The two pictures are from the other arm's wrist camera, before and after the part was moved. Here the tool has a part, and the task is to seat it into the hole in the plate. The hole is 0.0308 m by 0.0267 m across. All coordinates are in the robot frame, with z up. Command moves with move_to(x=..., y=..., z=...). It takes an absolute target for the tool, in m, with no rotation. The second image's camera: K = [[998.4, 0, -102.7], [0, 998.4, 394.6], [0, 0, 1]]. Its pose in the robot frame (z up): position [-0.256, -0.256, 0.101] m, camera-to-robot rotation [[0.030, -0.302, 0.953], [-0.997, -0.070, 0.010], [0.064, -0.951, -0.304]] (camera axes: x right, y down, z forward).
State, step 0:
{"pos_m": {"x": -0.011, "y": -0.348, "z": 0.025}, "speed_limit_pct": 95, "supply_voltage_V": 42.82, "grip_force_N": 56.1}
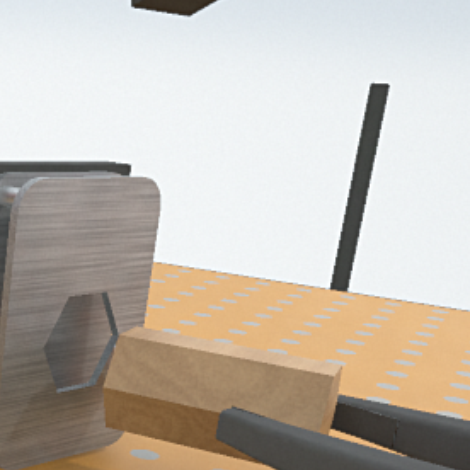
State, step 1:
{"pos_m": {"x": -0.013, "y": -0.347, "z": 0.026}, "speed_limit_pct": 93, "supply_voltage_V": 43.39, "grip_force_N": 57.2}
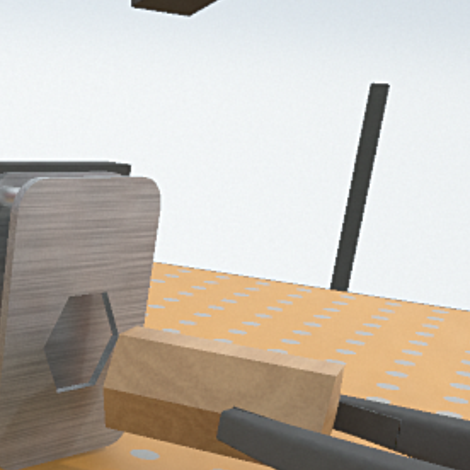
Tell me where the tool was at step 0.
{"x": -0.011, "y": -0.348, "z": 0.025}
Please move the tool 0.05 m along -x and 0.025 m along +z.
move_to(x=-0.063, y=-0.347, z=0.051)
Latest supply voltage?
43.39 V
